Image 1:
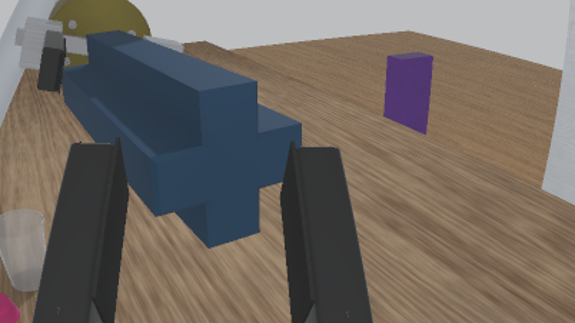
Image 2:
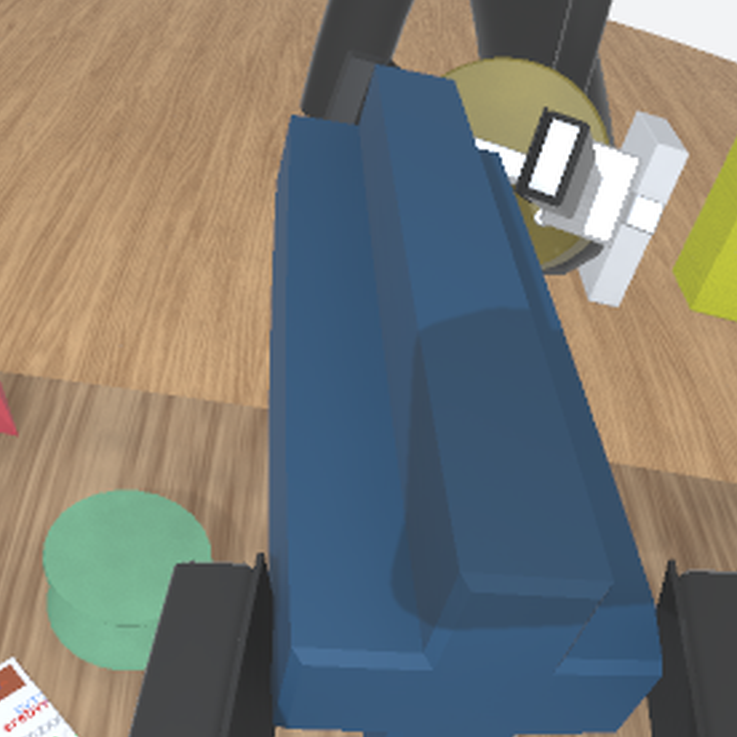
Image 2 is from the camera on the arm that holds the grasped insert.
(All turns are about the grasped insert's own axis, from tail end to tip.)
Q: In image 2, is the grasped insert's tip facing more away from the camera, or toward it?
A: away
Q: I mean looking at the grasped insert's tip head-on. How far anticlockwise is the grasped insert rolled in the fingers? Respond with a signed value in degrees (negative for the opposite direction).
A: 16
